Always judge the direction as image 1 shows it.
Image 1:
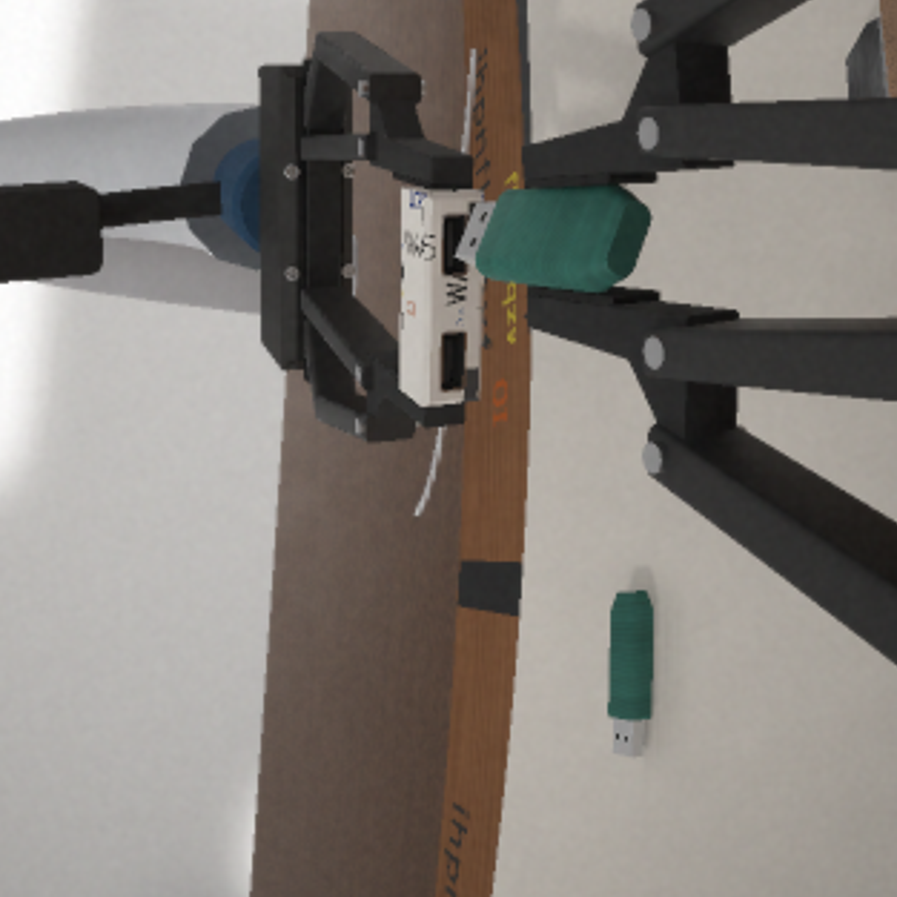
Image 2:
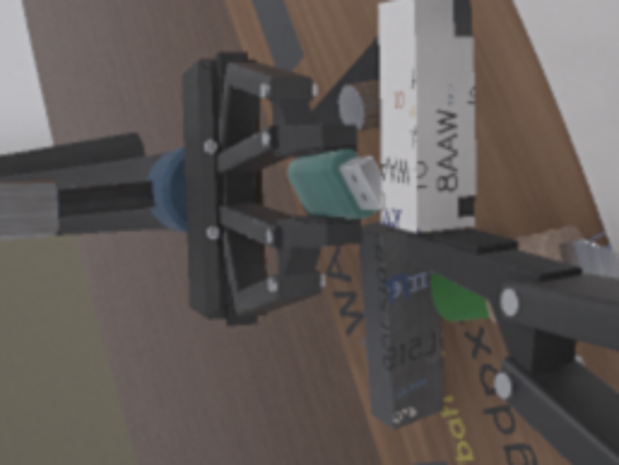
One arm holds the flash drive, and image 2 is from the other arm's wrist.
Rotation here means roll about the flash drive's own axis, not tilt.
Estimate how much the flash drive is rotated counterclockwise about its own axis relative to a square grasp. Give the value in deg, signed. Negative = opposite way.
-27

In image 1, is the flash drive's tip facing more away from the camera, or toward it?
away
